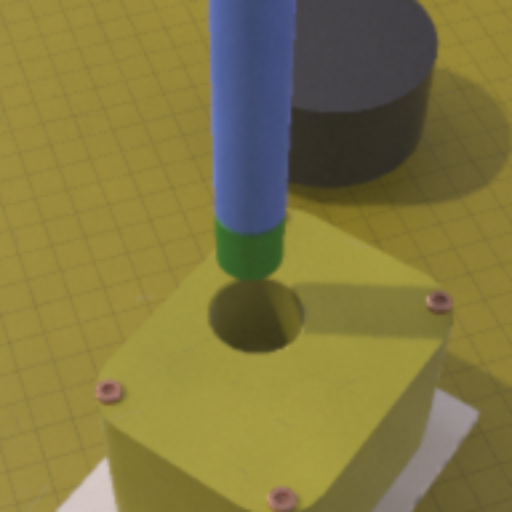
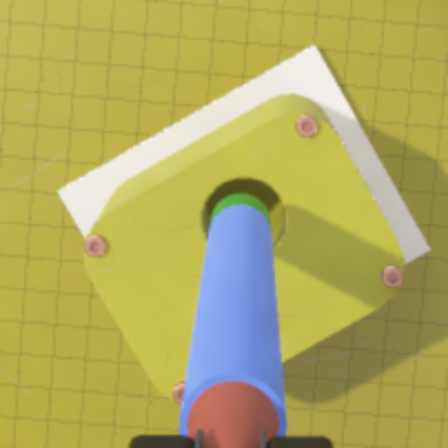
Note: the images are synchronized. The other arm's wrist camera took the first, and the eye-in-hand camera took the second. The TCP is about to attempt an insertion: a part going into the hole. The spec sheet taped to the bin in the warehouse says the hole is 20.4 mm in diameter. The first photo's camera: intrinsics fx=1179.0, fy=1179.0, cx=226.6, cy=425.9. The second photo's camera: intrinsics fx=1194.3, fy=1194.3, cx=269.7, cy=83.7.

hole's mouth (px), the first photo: (257, 313)
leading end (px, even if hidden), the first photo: (249, 257)
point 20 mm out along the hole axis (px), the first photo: (259, 251)
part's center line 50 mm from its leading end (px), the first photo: (251, 61)
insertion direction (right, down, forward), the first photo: [0.01, 0.53, 0.85]
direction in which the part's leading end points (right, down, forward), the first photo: [0.01, 0.53, 0.85]
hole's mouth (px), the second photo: (244, 219)
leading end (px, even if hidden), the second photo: (240, 222)
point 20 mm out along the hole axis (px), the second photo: (244, 238)
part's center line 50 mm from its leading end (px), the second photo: (238, 277)
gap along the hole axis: 15.6 mm
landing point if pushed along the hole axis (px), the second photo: (241, 208)
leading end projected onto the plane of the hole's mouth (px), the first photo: (249, 305)
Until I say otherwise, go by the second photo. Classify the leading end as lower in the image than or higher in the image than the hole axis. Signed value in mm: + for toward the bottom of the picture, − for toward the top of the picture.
-2.8
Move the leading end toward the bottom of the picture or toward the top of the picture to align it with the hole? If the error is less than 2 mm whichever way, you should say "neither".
down
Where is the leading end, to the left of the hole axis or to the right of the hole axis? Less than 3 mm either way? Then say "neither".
neither
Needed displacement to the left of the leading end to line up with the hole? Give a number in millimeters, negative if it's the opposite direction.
-0.7
